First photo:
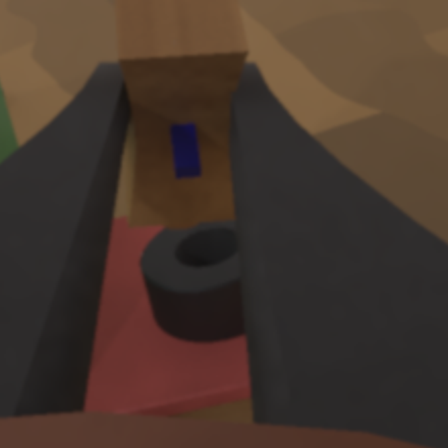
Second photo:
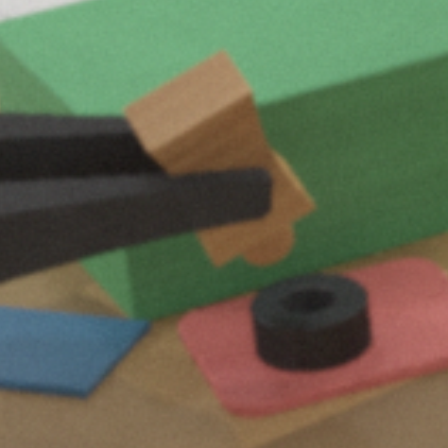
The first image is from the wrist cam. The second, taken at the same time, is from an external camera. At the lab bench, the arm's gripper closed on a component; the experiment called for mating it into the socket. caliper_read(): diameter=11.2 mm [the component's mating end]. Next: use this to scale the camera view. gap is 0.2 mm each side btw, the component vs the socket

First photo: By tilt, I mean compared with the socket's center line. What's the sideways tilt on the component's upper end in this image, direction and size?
Right, 9°
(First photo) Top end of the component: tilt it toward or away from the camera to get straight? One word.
away
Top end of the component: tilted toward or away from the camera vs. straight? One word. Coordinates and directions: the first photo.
toward
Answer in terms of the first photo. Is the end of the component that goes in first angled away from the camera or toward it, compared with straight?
away
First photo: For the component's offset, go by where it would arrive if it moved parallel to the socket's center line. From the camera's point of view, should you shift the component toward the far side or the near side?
The far side
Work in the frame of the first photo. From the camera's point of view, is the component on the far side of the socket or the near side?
The near side
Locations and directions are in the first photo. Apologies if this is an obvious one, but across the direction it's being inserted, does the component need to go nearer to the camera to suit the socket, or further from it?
further
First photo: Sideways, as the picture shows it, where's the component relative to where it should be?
Too far left
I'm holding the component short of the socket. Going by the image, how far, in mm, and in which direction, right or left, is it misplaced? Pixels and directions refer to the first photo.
3.1 mm, left
